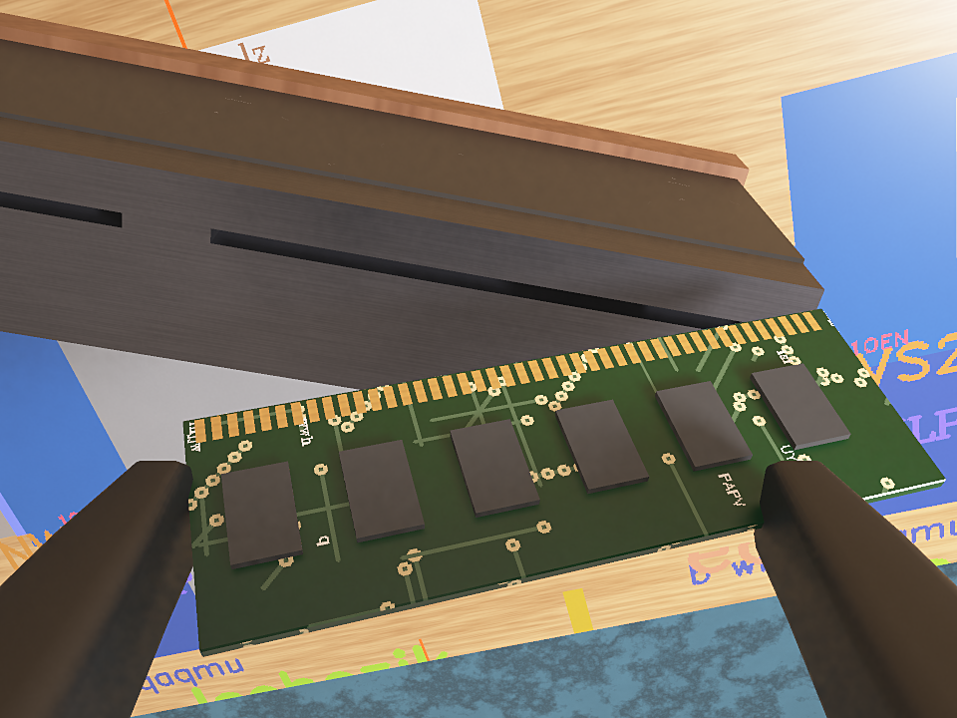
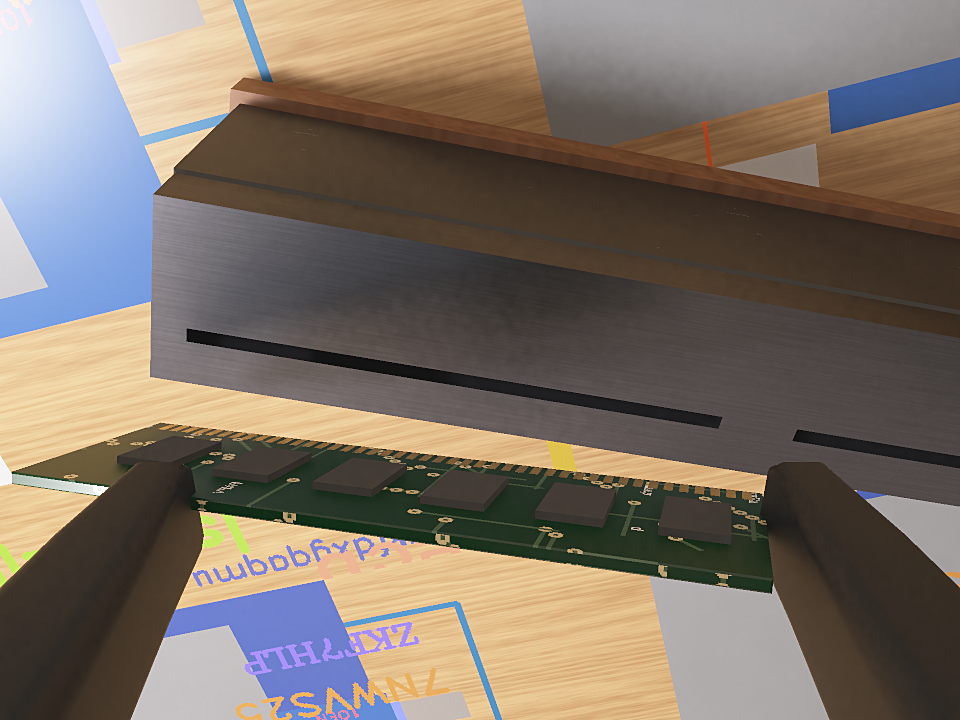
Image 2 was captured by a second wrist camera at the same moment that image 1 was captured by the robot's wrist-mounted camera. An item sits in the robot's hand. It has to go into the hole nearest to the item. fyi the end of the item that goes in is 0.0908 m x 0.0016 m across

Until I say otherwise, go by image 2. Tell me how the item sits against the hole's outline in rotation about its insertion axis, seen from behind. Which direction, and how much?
Counterclockwise, 11 degrees
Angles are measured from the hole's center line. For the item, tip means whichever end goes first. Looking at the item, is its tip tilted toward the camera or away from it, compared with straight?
away
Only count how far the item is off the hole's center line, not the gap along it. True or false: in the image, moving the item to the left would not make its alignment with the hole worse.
False
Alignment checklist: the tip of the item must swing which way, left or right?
left
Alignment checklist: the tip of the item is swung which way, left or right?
right
